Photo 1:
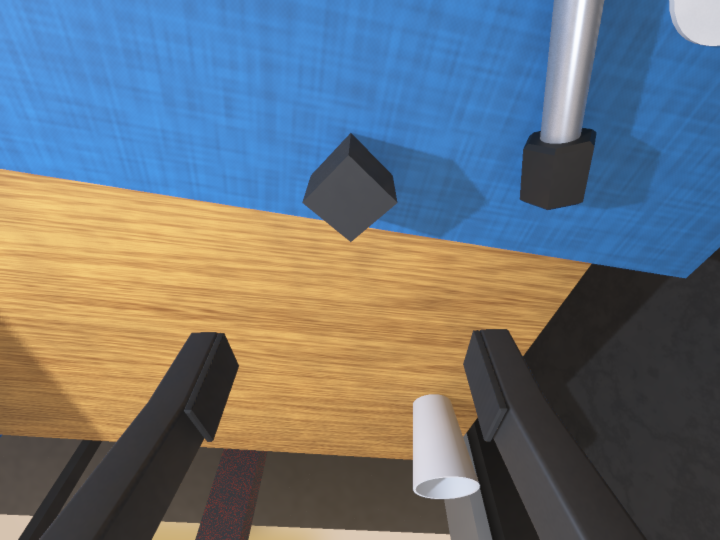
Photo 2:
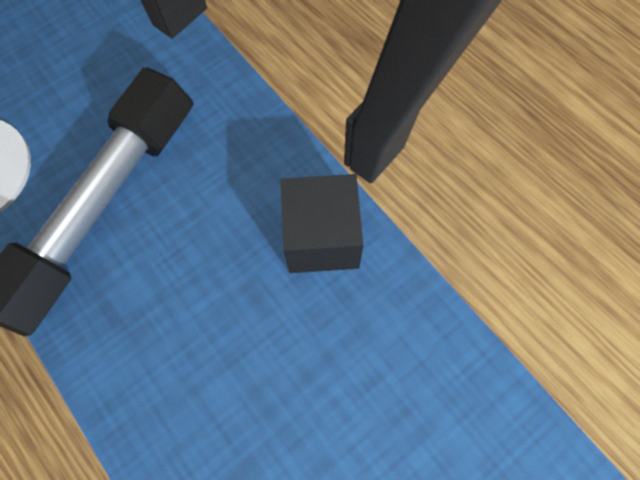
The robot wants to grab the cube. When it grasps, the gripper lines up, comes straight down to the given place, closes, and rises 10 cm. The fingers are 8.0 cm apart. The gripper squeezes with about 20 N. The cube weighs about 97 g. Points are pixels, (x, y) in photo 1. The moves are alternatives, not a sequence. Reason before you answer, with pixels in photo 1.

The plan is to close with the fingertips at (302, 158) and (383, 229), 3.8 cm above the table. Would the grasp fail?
Way in: clear.
The fingers overlap it by 1.0 cm from their tips.
Width at the pads: 4.7 cm
Once gripped, the pads press on it head-on.
Weight: about 97 g
Center of mass: (350, 188), 0.2 cm horizontally from the middle of where it's gripped
The pads can hold that.
Answer: No

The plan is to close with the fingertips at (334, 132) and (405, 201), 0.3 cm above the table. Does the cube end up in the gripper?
Way in: clear.
The fingers overlap it by 4.4 cm from their tips.
Width at the pads: 4.8 cm
Once gripped, the pads press on it head-on.
Weight: about 97 g
Center of mass: (350, 188), 2.0 cm horizontally from the middle of where it's gripped
The pads can hold that.
Answer: Yes.

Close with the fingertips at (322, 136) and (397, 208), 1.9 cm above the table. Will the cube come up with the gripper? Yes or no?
Way in: clear.
The fingers overlap it by 2.9 cm from their tips.
Width at the pads: 4.6 cm
Once gripped, the pads press on it head-on.
Weight: about 97 g
Center of mass: (350, 188), 1.2 cm horizontally from the middle of where it's gripped
The pads can hold that.
Answer: Yes

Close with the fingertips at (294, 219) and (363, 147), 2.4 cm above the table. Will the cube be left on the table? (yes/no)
Way in: clear.
The fingers overlap it by 2.3 cm from their tips.
Width at the pads: 4.8 cm
Once gripped, the pads press on it head-on.
Weight: about 97 g
Center of mass: (350, 188), 1.6 cm horizontally from the middle of where it's gripped
The pads can hold that.
Answer: no

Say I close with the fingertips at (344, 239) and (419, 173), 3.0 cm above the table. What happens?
Way in: clear.
The fingers overlap it by 1.8 cm from their tips.
Width at the pads: 4.7 cm
Once gripped, the pads press on it head-on.
Weight: about 97 g
Center of mass: (350, 188), 2.2 cm horizontally from the middle of where it's gripped
The pads can hold that.
Answer: It's held firmly, and lifts cleanly.

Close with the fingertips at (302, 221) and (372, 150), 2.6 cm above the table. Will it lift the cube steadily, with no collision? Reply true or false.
Way in: clear.
The fingers overlap it by 2.2 cm from their tips.
Width at the pads: 4.8 cm
Once gripped, the pads press on it head-on.
Weight: about 97 g
Center of mass: (350, 188), 0.9 cm horizontally from the middle of where it's gripped
The pads can hold that.
Answer: true
